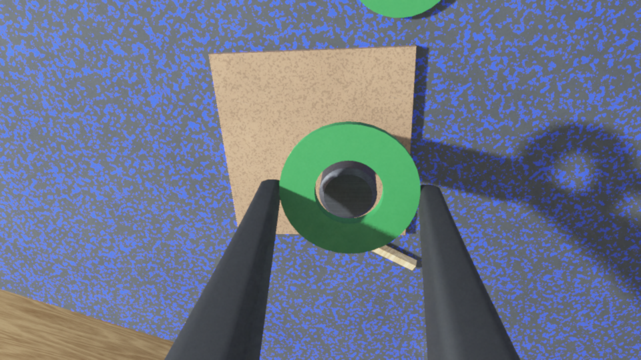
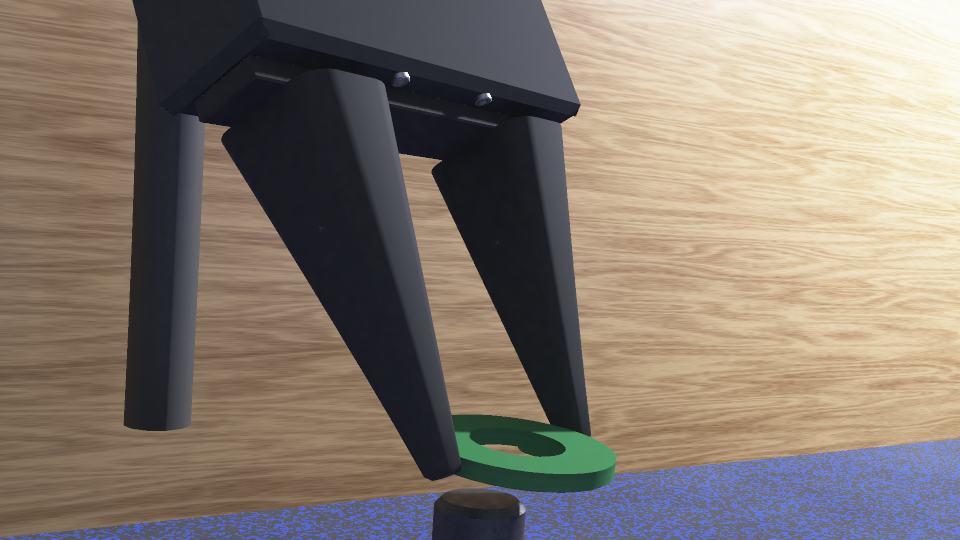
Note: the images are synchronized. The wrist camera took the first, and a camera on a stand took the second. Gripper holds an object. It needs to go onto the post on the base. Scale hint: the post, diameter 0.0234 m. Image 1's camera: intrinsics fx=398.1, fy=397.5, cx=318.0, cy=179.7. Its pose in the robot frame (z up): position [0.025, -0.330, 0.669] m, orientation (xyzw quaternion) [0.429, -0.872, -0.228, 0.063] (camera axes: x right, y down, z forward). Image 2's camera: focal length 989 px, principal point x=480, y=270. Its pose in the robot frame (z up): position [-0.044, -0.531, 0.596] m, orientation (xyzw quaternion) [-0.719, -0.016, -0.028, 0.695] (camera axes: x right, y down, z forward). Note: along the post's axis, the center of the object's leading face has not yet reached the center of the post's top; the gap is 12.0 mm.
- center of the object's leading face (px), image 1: x=348, y=188
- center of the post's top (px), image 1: x=347, y=196
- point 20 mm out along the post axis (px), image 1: x=346, y=223
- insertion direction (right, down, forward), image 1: [0.09, -0.45, 0.89]
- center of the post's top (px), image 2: x=480, y=498
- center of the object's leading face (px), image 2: x=514, y=459
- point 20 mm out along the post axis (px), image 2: x=485, y=420
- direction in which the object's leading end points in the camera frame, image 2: [-0.14, 0.99, 0.09]
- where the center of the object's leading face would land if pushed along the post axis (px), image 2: x=511, y=507
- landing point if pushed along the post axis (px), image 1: x=349, y=173

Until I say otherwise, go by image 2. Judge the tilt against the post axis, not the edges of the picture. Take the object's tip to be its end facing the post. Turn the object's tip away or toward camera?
toward

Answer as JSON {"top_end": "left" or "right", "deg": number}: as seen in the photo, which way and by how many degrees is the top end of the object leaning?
{"top_end": "right", "deg": 4}

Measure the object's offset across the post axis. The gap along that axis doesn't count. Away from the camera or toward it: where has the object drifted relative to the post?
Toward it
